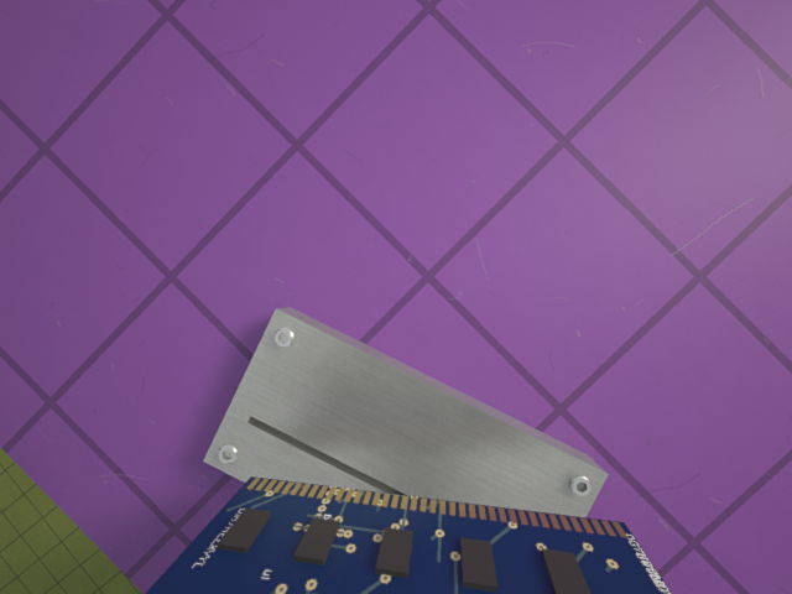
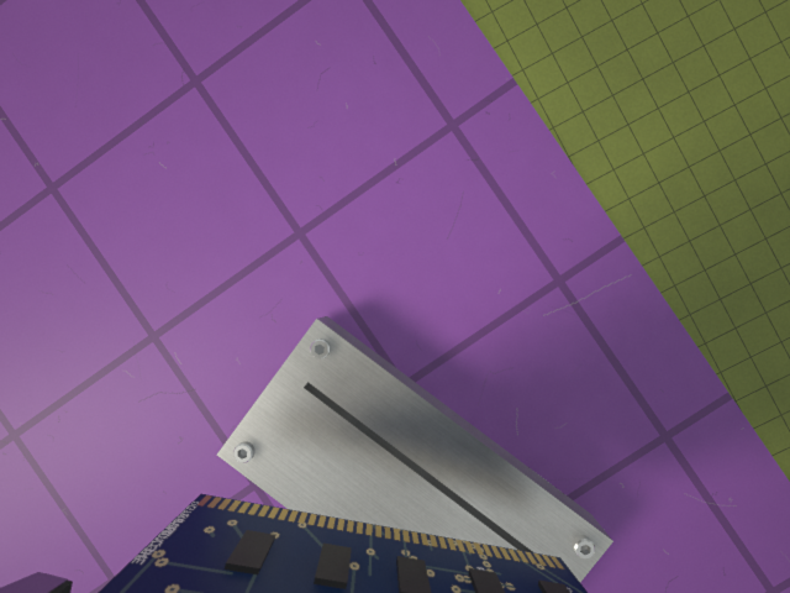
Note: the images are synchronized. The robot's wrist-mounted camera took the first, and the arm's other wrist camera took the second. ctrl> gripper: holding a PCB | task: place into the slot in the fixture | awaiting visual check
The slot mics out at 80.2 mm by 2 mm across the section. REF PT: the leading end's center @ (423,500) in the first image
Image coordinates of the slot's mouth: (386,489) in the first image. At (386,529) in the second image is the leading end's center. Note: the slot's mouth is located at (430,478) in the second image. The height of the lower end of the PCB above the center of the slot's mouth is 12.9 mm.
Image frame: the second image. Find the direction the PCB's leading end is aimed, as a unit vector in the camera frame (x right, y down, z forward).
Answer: [-0.08, 0.07, 0.99]
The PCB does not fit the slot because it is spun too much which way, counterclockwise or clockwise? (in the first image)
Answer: counterclockwise
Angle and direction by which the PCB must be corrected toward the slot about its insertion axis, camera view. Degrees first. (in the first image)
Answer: 24° clockwise
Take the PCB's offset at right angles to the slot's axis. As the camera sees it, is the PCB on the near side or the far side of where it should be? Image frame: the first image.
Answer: the near side
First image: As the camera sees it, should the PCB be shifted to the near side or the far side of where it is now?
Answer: the far side
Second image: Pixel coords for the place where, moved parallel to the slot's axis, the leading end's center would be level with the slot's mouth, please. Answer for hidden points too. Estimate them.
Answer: (391,493)
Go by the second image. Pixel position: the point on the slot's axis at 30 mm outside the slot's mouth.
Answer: (439,585)
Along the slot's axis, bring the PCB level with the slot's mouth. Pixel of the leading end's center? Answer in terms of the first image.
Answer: (422,468)
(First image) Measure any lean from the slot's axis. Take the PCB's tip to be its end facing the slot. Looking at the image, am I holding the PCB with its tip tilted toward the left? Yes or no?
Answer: No
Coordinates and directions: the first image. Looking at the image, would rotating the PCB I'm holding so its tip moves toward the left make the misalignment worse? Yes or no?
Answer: No
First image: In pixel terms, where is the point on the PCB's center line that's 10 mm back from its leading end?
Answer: (419,540)
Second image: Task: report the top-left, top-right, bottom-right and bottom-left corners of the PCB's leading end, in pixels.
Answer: (210,494), (552,555), (551,562), (208,502)
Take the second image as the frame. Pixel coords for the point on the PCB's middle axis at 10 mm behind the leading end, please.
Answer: (388,564)
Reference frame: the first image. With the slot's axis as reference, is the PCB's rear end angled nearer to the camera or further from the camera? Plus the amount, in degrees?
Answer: 7 degrees further
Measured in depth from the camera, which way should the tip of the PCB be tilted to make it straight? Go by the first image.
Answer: Away from the camera
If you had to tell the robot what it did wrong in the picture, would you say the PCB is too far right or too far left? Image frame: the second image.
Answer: I'd say it's too far left.
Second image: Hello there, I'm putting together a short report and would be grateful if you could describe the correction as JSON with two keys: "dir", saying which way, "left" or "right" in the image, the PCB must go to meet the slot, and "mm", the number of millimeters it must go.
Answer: {"dir": "right", "mm": 9.9}
